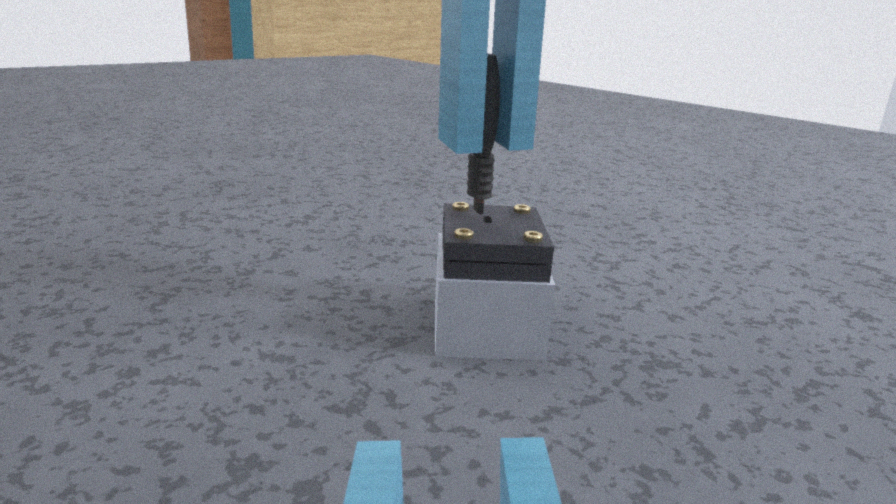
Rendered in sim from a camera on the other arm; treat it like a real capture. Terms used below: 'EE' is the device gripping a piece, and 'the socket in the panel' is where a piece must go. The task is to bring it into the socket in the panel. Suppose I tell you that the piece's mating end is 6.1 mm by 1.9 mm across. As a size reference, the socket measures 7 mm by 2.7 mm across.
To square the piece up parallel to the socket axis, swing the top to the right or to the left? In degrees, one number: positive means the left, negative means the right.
-1
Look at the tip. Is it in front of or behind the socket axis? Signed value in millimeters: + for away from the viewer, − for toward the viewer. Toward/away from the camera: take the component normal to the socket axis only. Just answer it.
1.4
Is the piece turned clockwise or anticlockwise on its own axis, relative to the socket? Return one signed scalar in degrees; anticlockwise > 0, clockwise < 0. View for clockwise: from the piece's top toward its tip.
17
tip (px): [478, 211]
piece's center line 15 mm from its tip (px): [480, 166]
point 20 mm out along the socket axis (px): [492, 158]
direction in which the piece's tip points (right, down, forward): [-0.03, 0.91, 0.41]
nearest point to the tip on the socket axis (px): [487, 213]
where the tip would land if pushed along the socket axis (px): [478, 217]
